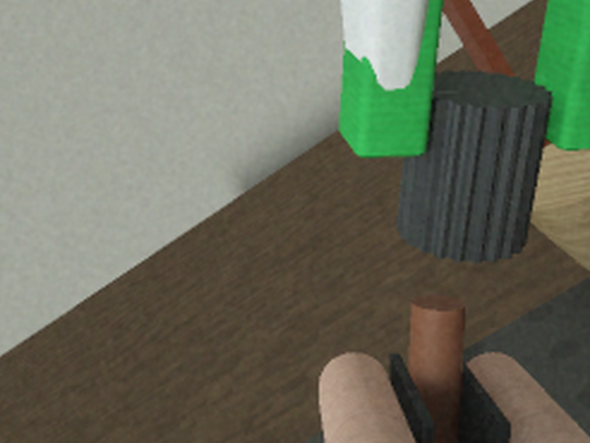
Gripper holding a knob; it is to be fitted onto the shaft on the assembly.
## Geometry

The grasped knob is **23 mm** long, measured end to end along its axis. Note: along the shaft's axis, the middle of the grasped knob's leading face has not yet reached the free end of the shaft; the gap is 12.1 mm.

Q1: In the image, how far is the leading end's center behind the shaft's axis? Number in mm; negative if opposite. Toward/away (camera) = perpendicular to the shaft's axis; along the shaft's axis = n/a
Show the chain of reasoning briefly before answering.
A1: Leading end at (460, 233), shaft at (438, 302)
Gap along the axis ≈ 12.1 mm
Pushed straight on, it lands at (456, 307)
Its miss has a component of 3.2 px toward the viewer
Scale that way ≈ 1.81 px/mm
Offset = 3.2 / 1.81 = 1.8 mm
=> -1.8
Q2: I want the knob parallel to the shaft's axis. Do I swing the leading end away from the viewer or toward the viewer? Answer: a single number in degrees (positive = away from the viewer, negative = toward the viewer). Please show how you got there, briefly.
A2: If it were straight, the knob would be seen about 78° from end-on
It's seen about 65° from end-on
Its rear end leans 78 - 65 = 13° toward the viewer, so its leading end points away from the viewer
=> -13
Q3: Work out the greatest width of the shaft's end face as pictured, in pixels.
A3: 55 px
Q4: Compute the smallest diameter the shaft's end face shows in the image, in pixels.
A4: 15 px
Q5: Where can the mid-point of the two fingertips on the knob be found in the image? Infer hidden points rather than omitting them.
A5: (478, 139)
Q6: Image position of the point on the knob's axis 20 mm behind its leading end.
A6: (477, 110)
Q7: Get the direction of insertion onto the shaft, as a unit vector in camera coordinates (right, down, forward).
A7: [-0.01, 0.98, 0.20]
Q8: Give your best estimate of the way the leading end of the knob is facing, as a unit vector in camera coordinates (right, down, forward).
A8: [-0.03, 0.90, 0.44]
